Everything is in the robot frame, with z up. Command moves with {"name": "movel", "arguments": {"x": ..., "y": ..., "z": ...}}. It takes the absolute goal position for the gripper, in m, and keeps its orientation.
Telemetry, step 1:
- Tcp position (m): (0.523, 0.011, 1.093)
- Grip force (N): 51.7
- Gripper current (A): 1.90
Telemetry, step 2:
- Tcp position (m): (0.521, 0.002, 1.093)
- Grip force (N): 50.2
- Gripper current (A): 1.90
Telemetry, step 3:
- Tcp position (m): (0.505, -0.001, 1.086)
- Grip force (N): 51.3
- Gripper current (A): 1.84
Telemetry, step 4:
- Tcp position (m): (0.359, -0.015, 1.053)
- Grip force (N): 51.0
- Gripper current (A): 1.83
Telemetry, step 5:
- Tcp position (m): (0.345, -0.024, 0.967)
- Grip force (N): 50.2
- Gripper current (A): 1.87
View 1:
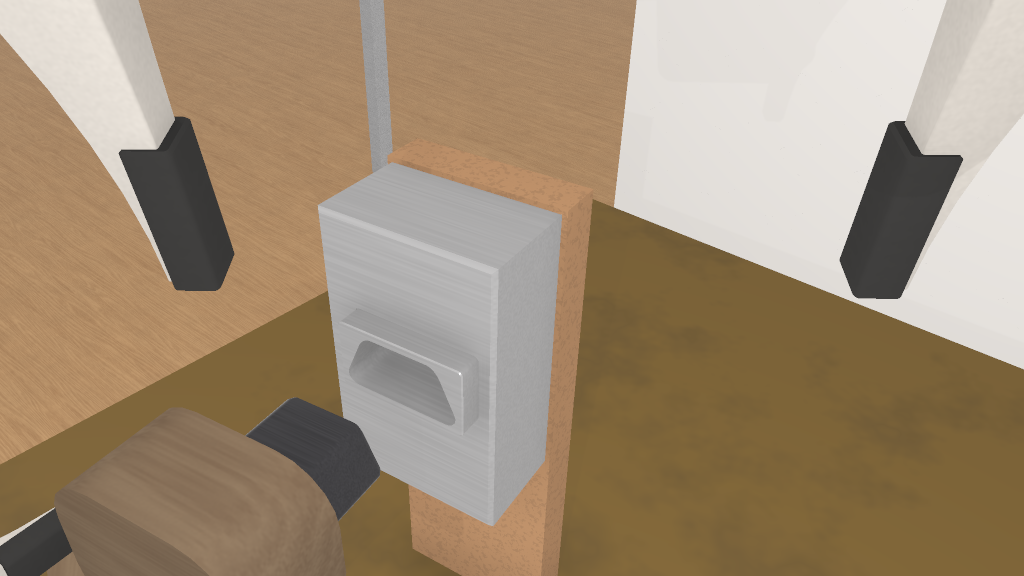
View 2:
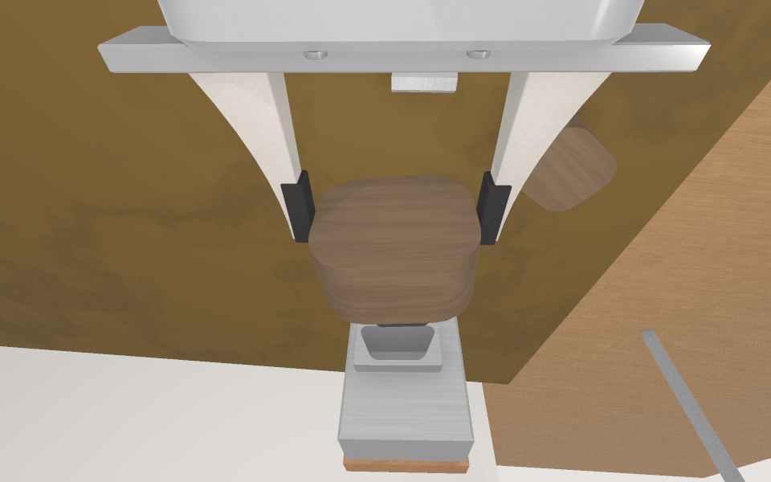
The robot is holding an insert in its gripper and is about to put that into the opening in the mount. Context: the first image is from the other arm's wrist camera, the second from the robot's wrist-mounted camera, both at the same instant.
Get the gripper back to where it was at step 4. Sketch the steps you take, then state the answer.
Now at (0.345, -0.024, 0.967)
Move by (0.014, 0.009, 0.086)
x: 0.345 + 0.014 = 0.359
y: -0.024 + 0.009 = -0.015
z: 0.967 + 0.086 = 1.053
=> {"name": "movel", "arguments": {"x": 0.359, "y": -0.015, "z": 1.053}}
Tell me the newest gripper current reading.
1.87 A
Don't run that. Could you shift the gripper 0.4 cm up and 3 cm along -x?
{"name": "movel", "arguments": {"x": 0.315, "y": -0.024, "z": 0.971}}
